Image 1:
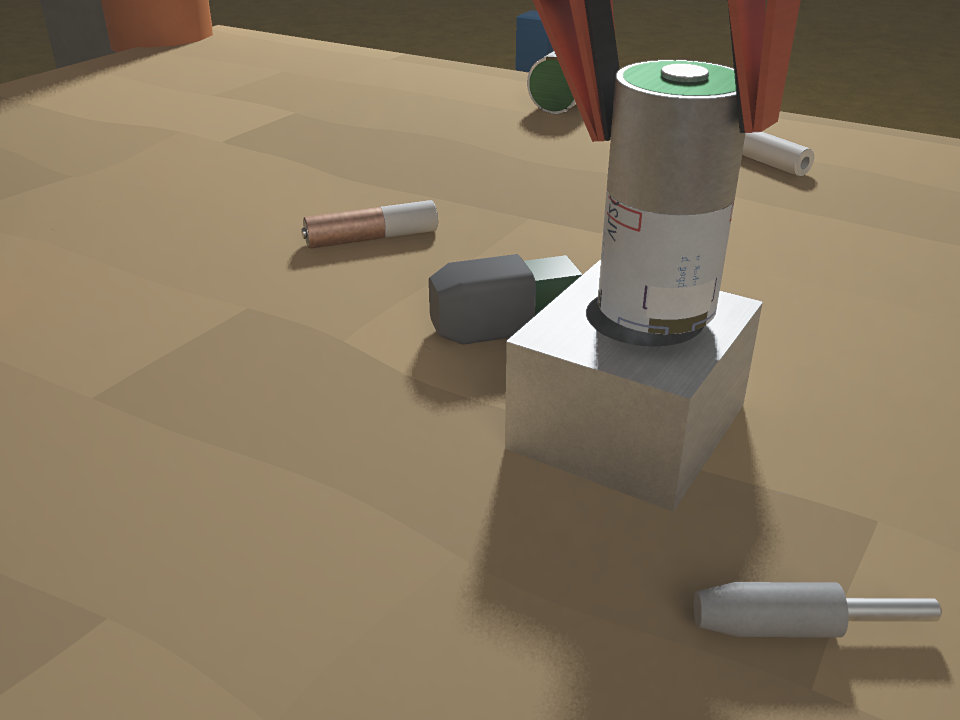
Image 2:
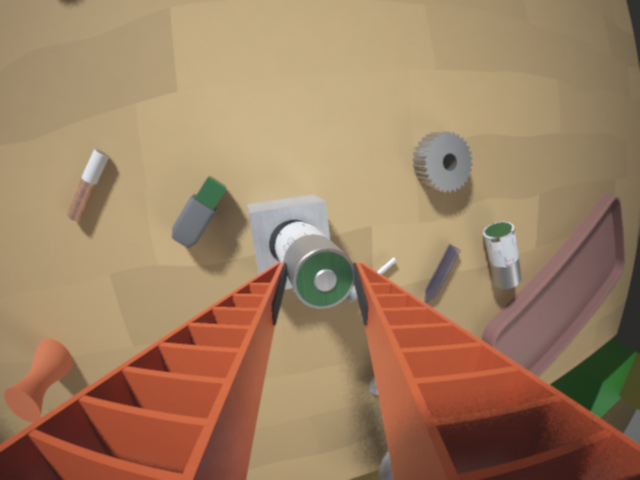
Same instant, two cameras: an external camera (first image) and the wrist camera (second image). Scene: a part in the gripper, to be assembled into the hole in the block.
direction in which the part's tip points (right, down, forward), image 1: [0.00, 0.84, 0.54]
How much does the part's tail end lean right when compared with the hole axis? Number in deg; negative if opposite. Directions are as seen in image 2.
0.4
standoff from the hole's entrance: 3.7 mm
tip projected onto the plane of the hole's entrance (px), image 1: [654, 319]
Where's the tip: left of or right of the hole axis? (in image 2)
right
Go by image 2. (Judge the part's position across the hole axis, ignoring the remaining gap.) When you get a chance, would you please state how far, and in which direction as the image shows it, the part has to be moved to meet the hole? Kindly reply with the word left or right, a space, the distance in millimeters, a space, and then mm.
left 2.7 mm
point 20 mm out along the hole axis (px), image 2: [300, 254]
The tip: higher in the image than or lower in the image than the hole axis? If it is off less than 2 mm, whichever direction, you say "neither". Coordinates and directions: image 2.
neither
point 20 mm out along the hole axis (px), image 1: [653, 233]
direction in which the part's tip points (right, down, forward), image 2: [-0.26, -0.26, 0.93]
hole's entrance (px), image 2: [293, 243]
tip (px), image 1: [656, 305]
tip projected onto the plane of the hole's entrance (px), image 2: [298, 243]
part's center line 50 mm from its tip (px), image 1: [684, 76]
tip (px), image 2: [299, 245]
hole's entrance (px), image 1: [644, 315]
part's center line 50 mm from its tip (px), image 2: [325, 279]
